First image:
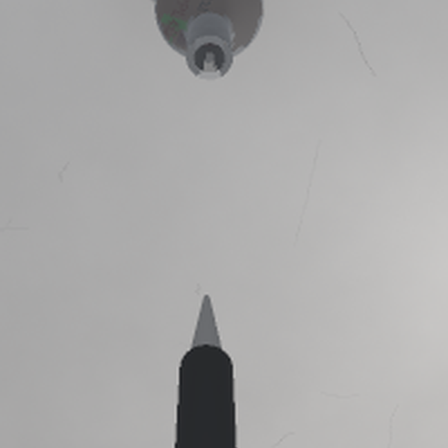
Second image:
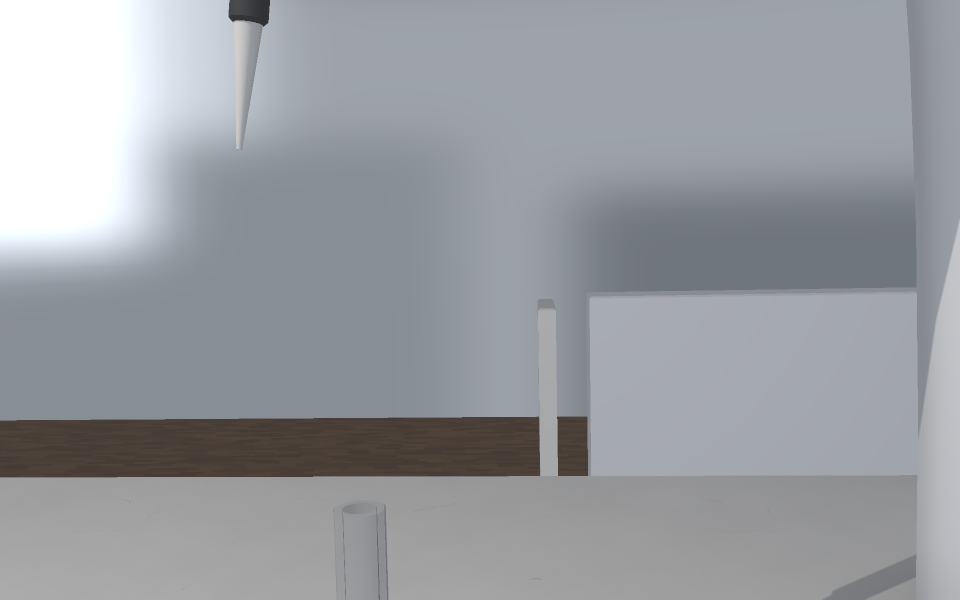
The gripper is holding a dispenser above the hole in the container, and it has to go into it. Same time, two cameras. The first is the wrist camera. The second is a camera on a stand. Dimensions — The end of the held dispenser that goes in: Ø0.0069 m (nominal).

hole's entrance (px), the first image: (209, 57)
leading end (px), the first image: (206, 298)
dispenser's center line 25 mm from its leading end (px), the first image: (206, 353)
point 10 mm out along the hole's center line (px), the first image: (209, 67)
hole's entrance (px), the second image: (359, 508)
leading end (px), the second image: (239, 149)
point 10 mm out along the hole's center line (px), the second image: (358, 469)
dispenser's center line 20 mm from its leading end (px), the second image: (245, 66)
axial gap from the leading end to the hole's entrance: 89.8 mm
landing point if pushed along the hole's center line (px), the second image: (255, 509)
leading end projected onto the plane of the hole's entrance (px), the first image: (207, 144)

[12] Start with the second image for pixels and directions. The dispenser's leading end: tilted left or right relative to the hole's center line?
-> left

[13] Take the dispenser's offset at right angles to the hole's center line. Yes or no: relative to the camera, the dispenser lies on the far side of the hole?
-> Yes

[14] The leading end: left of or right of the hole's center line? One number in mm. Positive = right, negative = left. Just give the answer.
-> -25.8
